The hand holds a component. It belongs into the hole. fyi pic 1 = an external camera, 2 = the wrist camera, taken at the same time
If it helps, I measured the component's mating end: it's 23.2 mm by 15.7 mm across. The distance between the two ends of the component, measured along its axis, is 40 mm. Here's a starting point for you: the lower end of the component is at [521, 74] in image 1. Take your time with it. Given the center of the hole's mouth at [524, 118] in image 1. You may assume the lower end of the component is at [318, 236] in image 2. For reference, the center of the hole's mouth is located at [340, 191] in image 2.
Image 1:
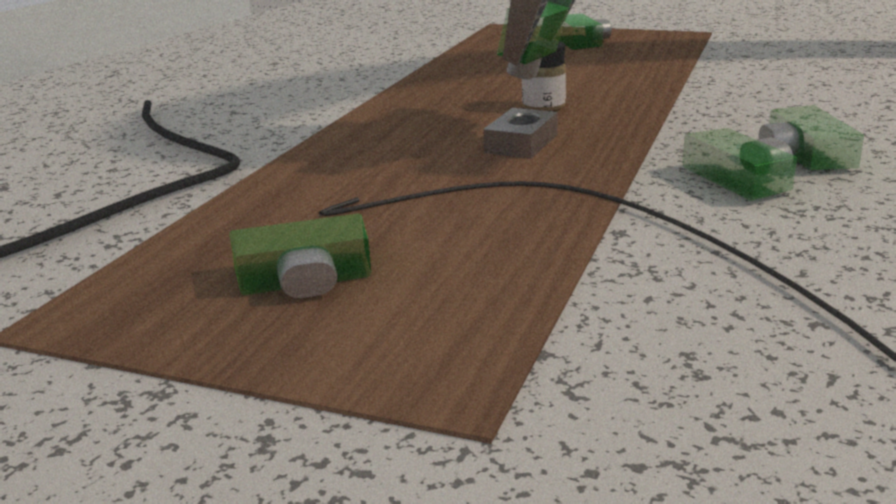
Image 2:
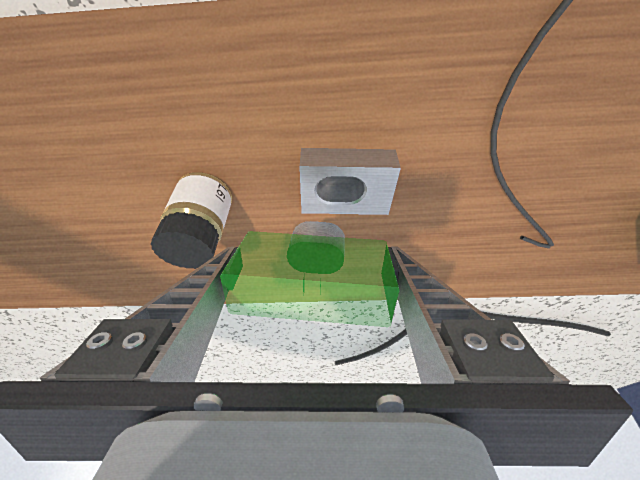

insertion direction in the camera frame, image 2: [0.01, -0.76, 0.65]
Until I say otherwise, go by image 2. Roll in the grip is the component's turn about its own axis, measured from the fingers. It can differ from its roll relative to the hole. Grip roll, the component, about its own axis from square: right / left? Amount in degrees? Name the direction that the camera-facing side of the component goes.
right, 2.0°
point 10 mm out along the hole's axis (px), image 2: [341, 205]
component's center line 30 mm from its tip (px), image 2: [311, 282]
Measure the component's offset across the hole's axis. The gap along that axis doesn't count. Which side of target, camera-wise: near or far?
Far.
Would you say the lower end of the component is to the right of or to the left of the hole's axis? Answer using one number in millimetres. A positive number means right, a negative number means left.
-10.4
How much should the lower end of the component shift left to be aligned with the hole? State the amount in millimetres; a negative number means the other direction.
-10.4
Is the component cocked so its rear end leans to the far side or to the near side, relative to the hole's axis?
near side
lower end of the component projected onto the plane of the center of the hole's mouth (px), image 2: [319, 199]
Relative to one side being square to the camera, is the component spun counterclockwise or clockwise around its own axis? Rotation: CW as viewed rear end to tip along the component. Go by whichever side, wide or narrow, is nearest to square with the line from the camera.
counterclockwise
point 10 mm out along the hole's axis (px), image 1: [524, 102]
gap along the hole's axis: 24.2 mm
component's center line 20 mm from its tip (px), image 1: [530, 41]
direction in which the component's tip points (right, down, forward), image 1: [-0.23, 0.87, 0.44]
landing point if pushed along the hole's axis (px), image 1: [521, 113]
